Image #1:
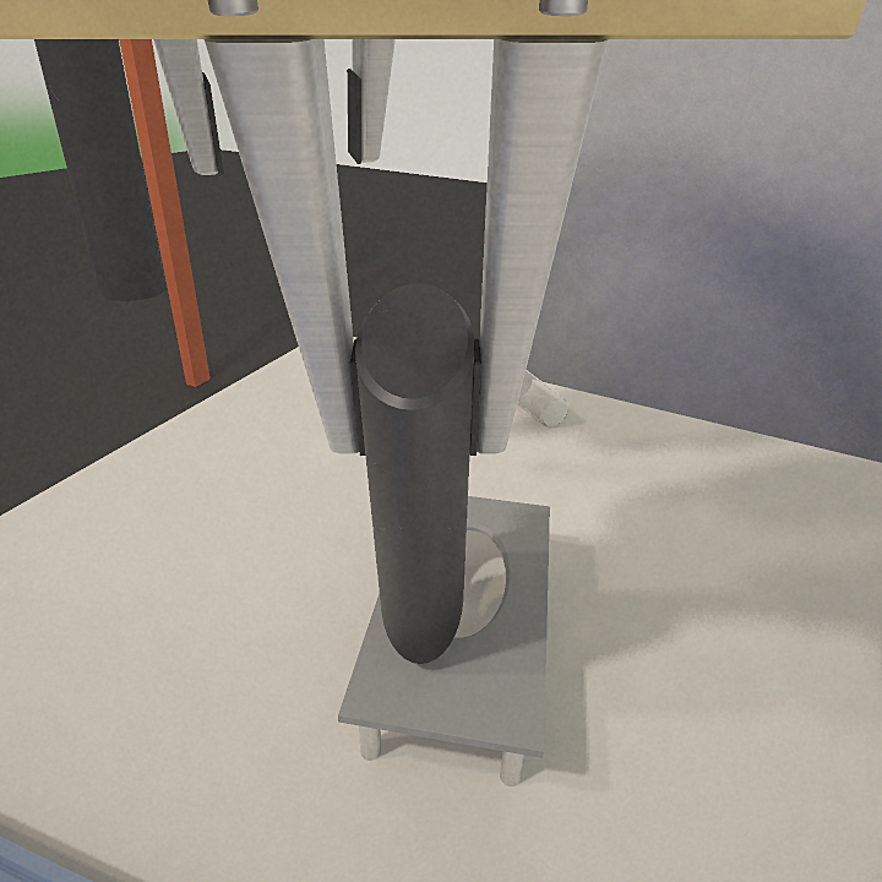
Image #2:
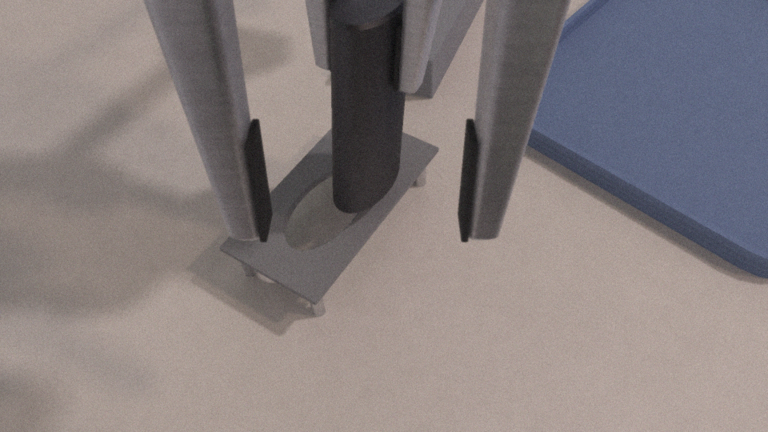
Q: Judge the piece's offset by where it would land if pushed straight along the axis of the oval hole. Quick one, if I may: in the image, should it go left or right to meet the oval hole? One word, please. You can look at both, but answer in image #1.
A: right
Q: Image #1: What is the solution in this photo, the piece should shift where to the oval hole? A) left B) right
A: B
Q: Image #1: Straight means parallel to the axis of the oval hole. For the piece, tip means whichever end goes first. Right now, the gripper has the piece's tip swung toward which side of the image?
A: Right
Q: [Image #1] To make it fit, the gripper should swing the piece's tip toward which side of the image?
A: Left
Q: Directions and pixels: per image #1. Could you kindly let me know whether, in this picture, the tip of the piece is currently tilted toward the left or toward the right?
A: The tip is tilted toward the right.
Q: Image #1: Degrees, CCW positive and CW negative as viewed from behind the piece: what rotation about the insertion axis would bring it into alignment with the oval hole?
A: -9.6°
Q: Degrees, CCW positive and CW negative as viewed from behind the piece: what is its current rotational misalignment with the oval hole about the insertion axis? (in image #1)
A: 9.6°
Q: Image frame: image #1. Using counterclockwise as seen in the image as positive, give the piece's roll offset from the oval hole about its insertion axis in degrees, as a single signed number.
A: 9.6
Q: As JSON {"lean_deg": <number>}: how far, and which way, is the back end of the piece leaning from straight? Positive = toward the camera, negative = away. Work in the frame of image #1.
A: {"lean_deg": 8.7}
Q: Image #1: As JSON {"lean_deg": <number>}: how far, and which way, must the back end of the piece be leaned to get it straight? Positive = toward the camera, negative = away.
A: {"lean_deg": -8.7}
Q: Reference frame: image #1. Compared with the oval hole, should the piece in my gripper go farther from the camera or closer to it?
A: It should go farther from the camera.
